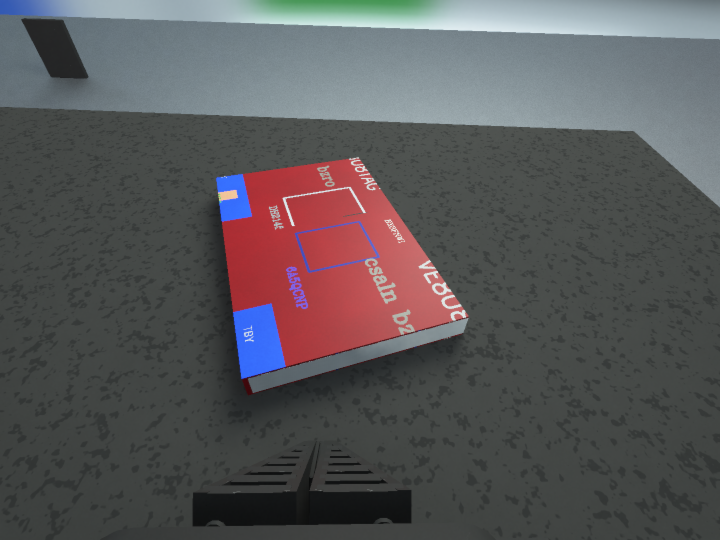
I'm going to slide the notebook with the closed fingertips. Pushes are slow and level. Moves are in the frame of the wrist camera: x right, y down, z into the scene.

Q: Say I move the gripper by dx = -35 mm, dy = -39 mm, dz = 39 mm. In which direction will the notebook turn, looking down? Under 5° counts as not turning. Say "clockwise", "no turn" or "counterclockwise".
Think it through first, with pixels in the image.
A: The push goes from [320, 455] to [252, 326].
In the image, it goes mostly up.
The center of mass is at [318, 242].
The push's line passes left of the center of mass.
Pushing up, left of the center of mass, turns it clockwise.
Answer: clockwise
